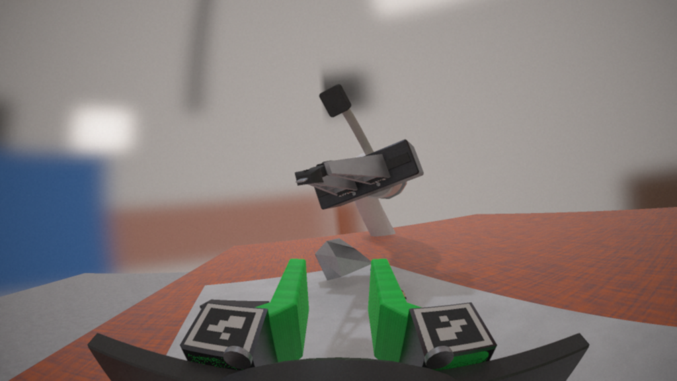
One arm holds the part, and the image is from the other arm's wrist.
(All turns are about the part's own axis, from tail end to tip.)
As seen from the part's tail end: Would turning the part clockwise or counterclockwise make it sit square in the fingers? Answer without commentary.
clockwise
